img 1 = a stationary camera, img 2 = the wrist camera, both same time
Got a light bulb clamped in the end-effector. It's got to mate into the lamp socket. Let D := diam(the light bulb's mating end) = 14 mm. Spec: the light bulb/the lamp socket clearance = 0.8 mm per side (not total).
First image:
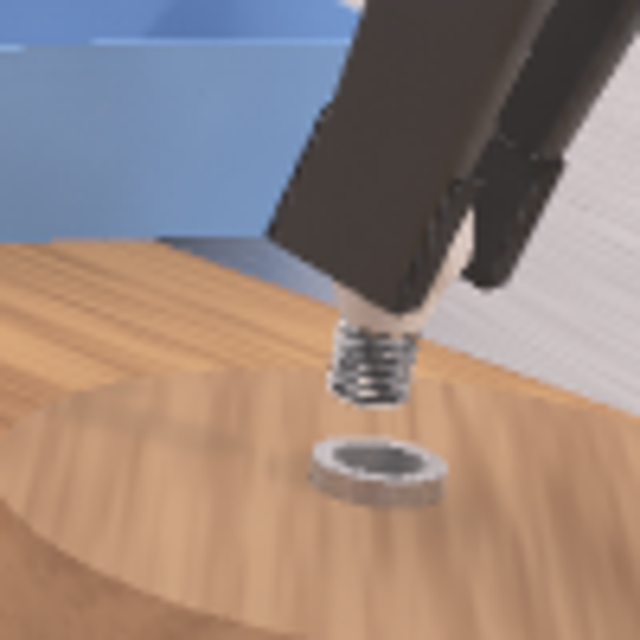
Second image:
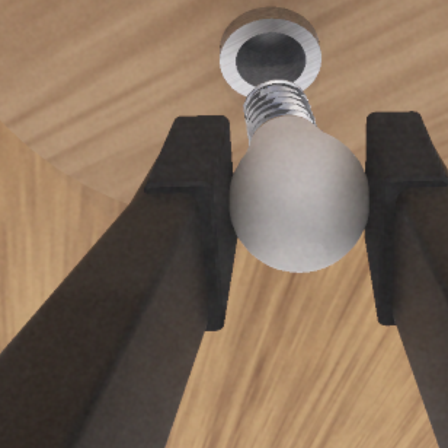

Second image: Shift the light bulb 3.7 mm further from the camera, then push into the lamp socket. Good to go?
No. That move goes the wrong way. Tilt the light bulb's tail end 5 deg to the left and 6 deg further from the camera, pivoting on its leading end. Move the light bulb 3.7 mm nearer to the camera. Then push it straight in.
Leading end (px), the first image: [366, 393]
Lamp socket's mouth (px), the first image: [379, 459]
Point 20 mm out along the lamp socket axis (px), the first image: [394, 343]
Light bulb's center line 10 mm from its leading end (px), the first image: [377, 338]
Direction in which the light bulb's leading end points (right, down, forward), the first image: [-0.12, 0.90, 0.41]
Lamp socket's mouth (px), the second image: [271, 61]
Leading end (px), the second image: [275, 105]
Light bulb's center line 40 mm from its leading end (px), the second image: [311, 243]
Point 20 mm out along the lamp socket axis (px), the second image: [276, 122]
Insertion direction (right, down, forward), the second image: [-0.12, -0.64, 0.76]
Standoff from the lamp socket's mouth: 10.7 mm
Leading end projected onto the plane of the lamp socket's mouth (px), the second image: [272, 75]
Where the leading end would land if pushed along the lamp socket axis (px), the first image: [359, 454]

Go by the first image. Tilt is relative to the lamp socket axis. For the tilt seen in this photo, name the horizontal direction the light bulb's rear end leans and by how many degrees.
Right, 3°
